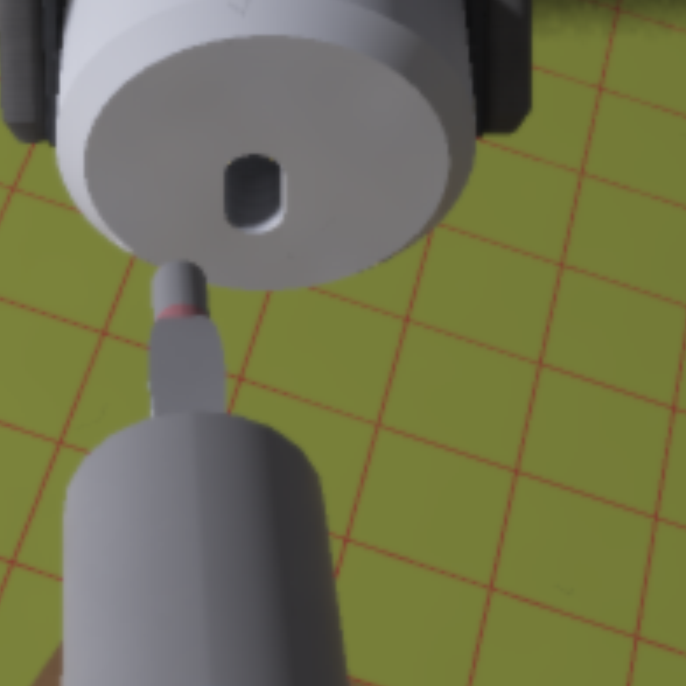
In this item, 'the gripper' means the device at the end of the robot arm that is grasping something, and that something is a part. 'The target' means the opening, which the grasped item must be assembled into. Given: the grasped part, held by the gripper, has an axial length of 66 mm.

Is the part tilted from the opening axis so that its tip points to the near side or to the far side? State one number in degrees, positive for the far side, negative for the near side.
13

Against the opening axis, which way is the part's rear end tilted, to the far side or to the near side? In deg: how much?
13° to the near side

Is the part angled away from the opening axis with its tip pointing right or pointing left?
Left

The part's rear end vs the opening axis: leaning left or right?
Right

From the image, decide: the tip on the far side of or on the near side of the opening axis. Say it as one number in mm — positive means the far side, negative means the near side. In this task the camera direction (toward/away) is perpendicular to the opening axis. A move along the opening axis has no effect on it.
-5.1
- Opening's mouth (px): (254, 194)
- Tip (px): (180, 303)
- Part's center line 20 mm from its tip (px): (192, 491)
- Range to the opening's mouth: 17.9 cm
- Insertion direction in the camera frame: [0.01, -0.71, 0.71]

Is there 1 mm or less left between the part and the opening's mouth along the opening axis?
No
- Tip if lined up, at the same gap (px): (255, 351)
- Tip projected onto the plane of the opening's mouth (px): (183, 146)
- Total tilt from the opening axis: 14°
